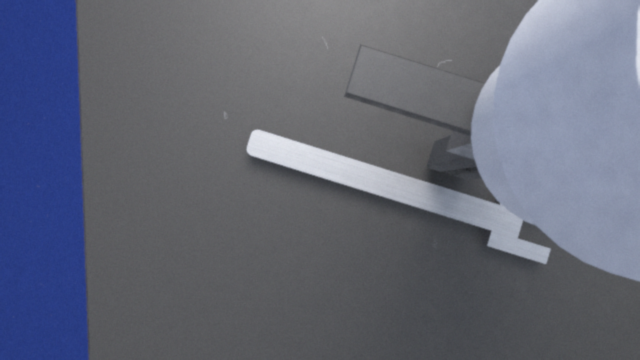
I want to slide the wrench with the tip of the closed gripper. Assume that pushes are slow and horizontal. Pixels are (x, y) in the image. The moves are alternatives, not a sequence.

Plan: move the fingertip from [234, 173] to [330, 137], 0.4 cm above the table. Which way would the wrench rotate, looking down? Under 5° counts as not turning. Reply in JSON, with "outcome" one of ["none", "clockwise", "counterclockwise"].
{"outcome": "clockwise"}

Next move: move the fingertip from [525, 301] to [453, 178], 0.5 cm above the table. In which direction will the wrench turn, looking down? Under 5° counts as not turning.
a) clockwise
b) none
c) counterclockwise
c

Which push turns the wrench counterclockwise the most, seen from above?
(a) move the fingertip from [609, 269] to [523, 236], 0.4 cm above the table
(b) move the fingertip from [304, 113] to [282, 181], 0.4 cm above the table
(b)
